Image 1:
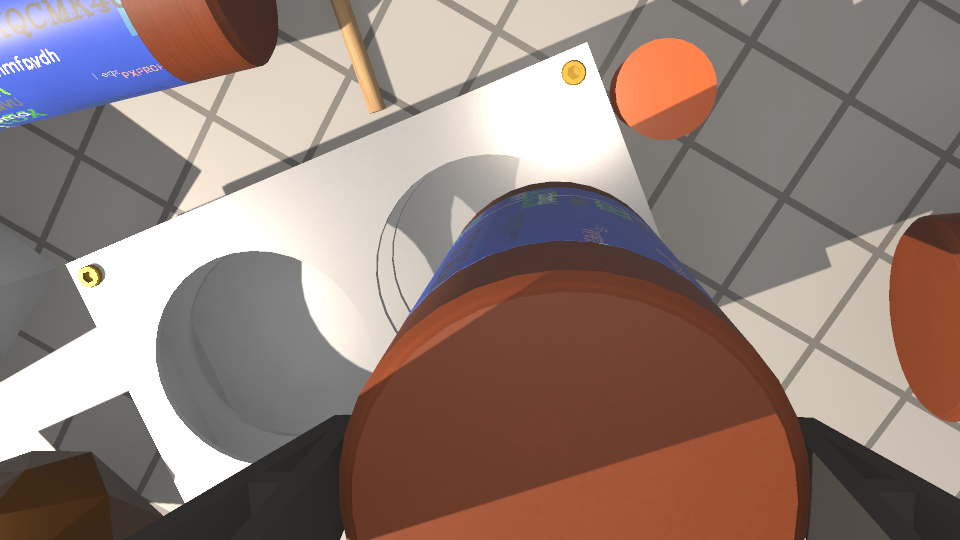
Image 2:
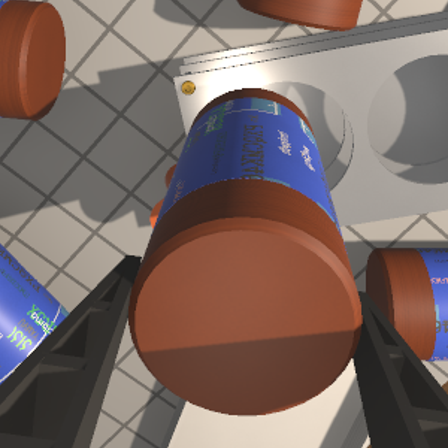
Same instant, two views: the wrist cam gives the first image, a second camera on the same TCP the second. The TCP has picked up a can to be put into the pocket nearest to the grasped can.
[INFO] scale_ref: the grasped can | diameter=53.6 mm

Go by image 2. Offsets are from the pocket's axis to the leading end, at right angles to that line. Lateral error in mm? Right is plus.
-15.0 mm
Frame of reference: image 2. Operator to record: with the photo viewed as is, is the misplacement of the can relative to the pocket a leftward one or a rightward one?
Leftward
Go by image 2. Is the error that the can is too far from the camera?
No
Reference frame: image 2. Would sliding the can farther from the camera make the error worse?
No
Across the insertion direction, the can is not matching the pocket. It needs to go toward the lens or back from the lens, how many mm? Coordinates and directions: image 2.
Back from the lens, 6.7 mm.
